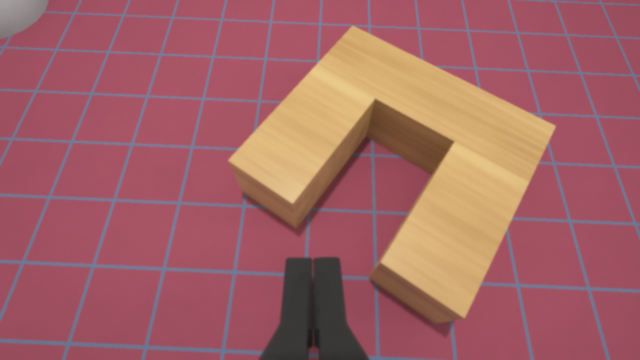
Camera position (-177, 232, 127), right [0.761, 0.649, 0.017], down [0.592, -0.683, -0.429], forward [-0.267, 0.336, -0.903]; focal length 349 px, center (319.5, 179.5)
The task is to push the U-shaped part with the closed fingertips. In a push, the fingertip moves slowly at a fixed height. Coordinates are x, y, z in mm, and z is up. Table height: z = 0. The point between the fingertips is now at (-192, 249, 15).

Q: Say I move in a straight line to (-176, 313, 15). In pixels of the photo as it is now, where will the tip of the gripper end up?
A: (458, 163)

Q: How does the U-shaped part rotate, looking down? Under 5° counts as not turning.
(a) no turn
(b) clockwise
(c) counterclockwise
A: c
